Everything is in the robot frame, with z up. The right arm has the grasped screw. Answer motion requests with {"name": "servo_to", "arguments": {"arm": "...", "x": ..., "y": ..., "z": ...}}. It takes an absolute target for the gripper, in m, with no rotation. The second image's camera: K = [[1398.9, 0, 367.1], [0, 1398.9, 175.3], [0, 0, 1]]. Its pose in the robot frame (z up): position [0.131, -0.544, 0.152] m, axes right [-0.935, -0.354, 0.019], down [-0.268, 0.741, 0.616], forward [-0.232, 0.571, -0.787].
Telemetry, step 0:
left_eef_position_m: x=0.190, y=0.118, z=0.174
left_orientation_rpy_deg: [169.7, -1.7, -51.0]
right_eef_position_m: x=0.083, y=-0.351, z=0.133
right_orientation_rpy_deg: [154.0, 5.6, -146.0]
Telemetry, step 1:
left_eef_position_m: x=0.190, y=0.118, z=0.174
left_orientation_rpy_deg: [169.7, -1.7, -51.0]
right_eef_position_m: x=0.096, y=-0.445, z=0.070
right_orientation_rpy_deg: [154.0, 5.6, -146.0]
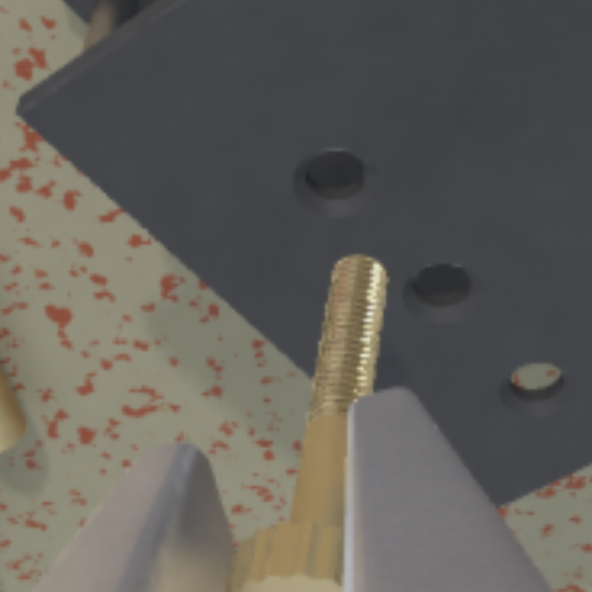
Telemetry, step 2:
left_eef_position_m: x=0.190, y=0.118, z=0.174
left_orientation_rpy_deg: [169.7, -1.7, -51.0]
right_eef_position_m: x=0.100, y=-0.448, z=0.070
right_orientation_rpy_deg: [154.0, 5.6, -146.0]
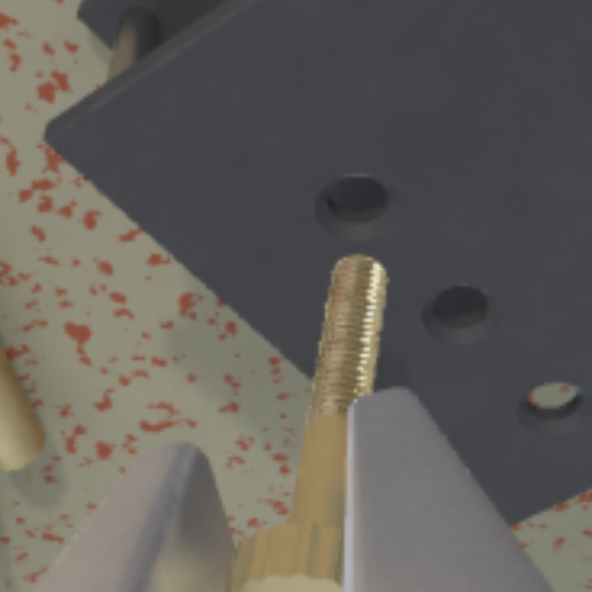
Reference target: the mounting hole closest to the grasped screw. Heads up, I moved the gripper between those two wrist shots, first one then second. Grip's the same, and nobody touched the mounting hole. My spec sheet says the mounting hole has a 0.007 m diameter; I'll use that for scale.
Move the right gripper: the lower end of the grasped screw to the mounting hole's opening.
{"name": "servo_to", "arguments": {"arm": "right", "x": 0.100, "y": -0.448, "z": 0.059}}

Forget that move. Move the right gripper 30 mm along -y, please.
{"name": "servo_to", "arguments": {"arm": "right", "x": 0.100, "y": -0.478, "z": 0.070}}
